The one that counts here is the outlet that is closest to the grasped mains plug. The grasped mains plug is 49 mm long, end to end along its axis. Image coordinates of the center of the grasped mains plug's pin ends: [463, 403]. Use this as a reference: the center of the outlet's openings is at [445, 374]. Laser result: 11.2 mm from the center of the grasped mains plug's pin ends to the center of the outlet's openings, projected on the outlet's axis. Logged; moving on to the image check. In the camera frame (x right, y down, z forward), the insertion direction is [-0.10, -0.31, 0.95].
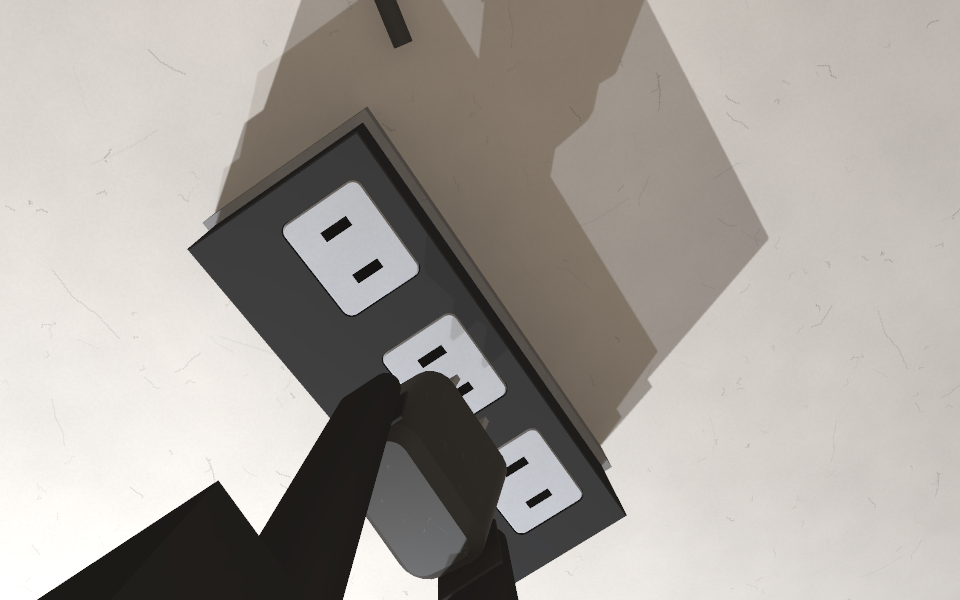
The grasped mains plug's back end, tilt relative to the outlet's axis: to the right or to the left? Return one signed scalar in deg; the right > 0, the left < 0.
-16

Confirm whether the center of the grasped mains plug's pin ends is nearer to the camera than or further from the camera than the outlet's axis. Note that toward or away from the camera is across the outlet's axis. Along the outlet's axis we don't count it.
further

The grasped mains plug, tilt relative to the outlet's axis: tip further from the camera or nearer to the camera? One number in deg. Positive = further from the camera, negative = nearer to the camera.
+6

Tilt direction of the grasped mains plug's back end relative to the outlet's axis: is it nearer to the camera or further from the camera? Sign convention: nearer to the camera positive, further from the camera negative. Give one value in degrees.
+6
